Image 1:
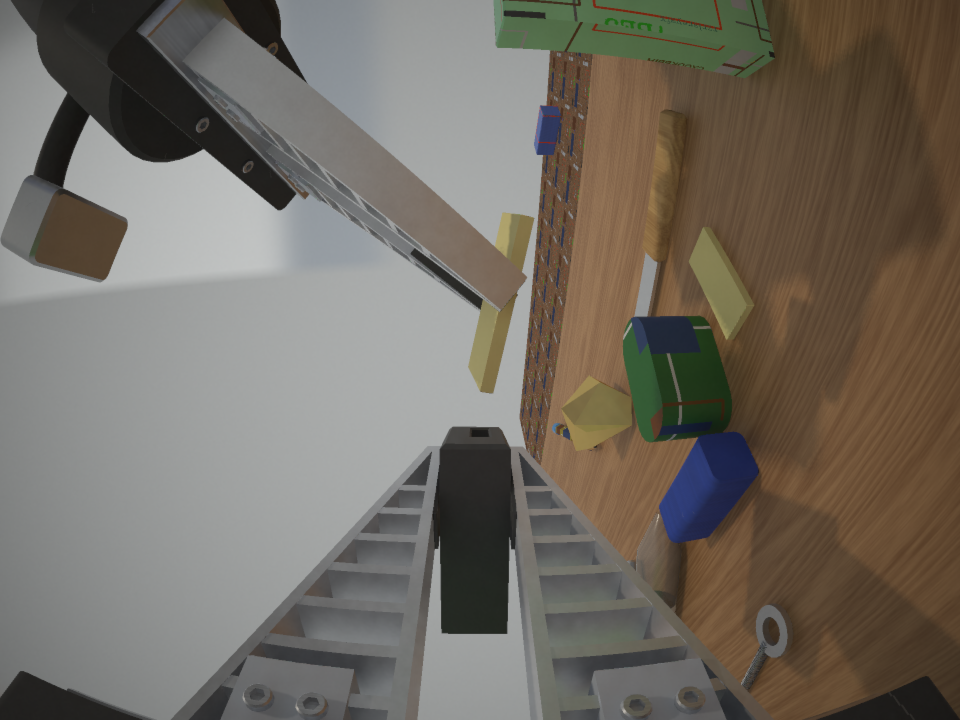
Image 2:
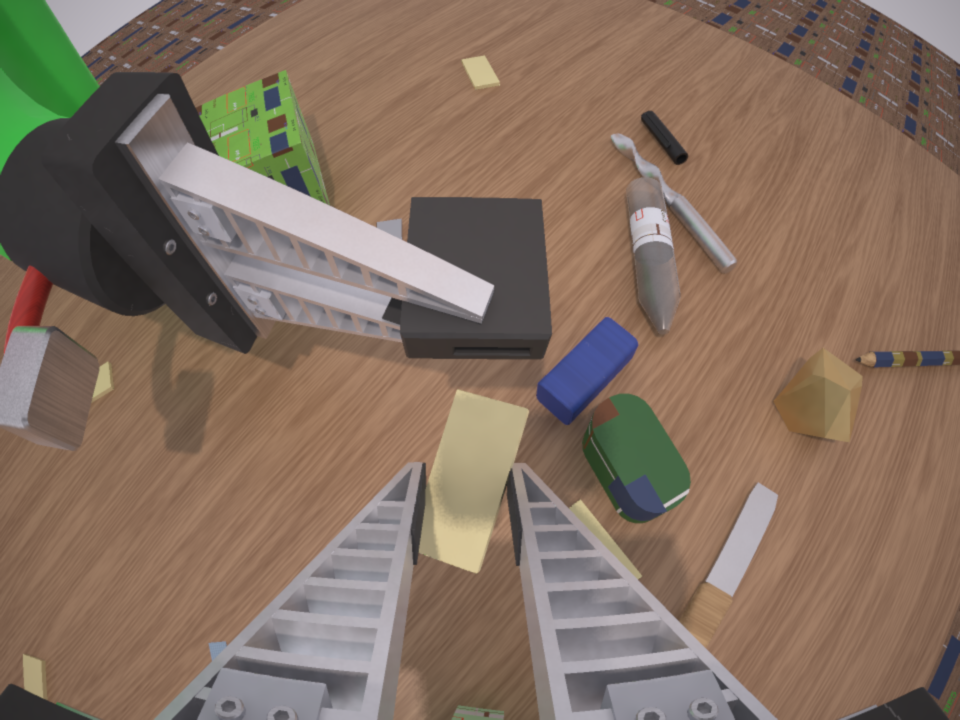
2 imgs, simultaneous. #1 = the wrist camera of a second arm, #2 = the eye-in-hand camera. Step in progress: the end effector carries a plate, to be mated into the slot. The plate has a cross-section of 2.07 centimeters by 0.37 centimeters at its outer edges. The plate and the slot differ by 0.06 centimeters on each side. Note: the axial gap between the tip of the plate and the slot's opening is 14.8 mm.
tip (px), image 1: (479, 379)
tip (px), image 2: (493, 399)
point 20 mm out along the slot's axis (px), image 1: (480, 361)
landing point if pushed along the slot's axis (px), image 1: (479, 432)
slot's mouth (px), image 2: (492, 351)
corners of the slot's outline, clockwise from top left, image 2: (454, 347), (531, 348), (529, 355), (454, 354)
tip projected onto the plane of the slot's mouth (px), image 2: (492, 351)
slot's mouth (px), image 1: (480, 432)

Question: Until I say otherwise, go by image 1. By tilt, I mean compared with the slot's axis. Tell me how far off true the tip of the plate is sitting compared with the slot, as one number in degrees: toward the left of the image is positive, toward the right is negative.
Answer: 12°

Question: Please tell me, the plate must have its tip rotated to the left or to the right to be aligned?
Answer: To the right.

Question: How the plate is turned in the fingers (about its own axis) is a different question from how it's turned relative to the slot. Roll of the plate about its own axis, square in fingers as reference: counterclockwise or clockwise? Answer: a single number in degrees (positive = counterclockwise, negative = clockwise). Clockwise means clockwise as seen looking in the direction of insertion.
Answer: +14

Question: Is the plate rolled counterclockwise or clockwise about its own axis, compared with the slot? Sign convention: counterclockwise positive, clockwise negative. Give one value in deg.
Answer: +12
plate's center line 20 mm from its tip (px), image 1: (495, 311)

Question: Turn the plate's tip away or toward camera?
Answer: toward
